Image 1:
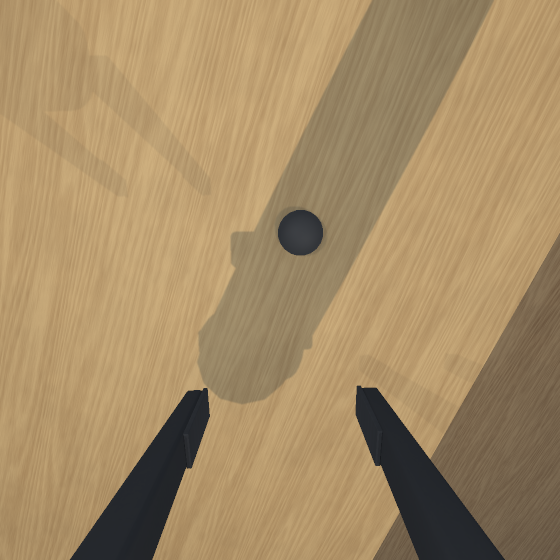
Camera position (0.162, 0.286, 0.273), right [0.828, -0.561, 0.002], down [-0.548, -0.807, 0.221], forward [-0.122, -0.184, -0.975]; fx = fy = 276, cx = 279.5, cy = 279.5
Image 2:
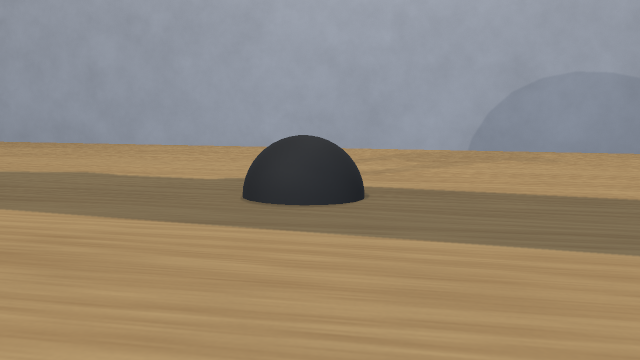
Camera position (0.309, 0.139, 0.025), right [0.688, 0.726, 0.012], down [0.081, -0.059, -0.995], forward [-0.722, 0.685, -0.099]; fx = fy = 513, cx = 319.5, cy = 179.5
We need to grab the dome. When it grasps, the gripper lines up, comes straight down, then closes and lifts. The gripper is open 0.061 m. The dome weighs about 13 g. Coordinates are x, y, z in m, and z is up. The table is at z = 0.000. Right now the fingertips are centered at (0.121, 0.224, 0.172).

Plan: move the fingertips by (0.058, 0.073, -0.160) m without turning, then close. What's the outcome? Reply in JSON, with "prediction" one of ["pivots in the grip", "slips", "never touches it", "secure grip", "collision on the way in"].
{"prediction": "never touches it"}

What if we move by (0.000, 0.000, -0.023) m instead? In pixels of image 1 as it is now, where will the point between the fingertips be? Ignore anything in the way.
(281, 370)

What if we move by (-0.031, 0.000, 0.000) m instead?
(222, 436)
